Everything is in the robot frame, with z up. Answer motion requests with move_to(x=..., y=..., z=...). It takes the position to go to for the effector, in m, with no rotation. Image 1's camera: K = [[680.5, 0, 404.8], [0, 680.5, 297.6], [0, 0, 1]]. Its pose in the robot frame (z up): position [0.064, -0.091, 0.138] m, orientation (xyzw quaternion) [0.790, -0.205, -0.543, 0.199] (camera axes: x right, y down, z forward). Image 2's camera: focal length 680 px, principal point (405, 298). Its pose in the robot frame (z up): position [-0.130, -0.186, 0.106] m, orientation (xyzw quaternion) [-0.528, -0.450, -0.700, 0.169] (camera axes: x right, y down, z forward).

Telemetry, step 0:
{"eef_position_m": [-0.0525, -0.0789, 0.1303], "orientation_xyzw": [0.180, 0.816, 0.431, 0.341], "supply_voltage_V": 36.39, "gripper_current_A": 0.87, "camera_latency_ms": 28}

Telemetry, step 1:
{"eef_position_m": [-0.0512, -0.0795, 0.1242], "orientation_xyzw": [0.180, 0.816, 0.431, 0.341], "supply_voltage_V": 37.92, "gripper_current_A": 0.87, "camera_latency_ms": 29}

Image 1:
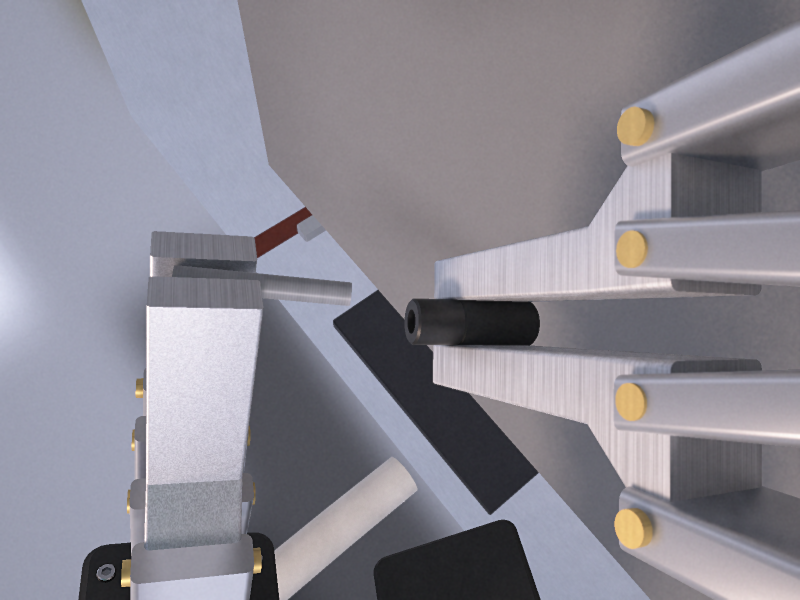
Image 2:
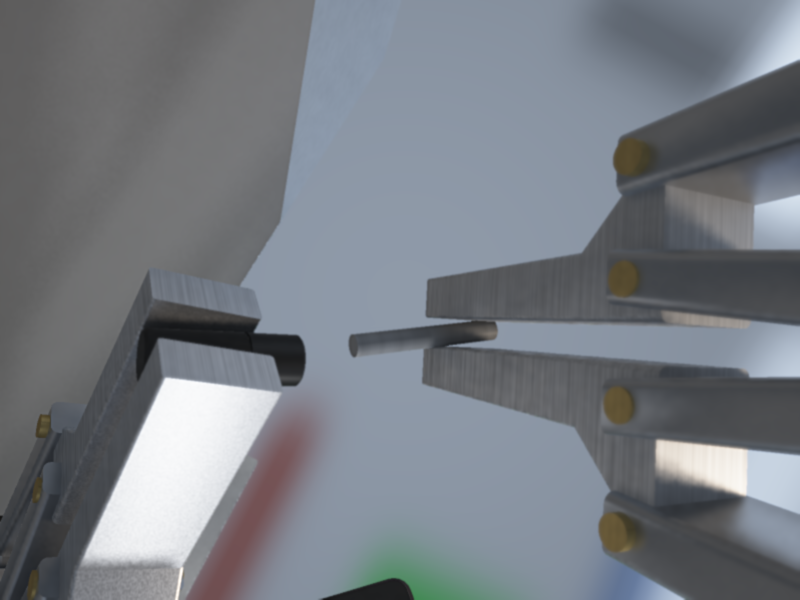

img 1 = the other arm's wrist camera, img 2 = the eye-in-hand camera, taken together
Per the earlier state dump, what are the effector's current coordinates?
[-0.0512, -0.0795, 0.1242]

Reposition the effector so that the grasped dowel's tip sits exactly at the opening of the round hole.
move_to(x=-0.0520, y=-0.0897, z=0.1172)
